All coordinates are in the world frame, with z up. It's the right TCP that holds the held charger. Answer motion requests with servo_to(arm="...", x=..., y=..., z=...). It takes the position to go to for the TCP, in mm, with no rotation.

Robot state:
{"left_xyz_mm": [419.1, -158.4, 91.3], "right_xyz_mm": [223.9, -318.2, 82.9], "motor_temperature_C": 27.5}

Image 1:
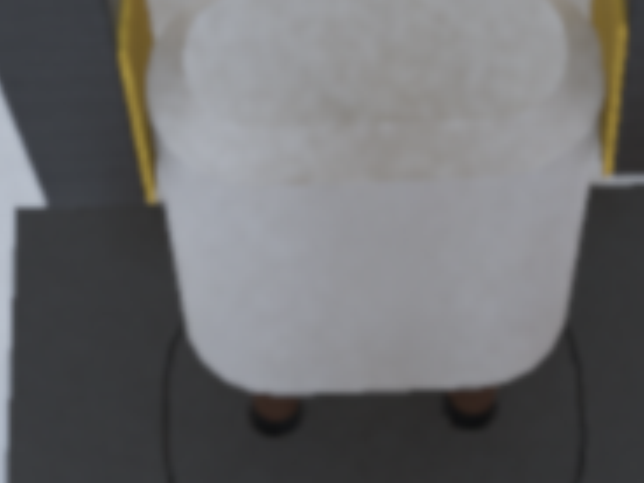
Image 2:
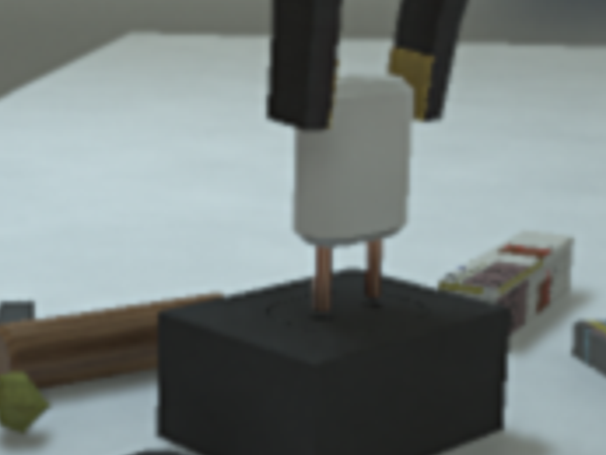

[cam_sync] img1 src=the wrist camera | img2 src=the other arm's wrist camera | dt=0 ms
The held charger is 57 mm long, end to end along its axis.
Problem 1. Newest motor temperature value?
27.5 C
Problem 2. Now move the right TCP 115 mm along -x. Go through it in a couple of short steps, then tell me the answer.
Now at [223.9, -318.2, 82.9]
Move by [-115.0, 0.0, 0.0]
x: 223.9 - 115.0 = 108.9
y: -318.2 + 0.0 = -318.2
z: 82.9 + 0.0 = 82.9
Final answer: servo_to(arm="right", x=108.9, y=-318.2, z=82.9)
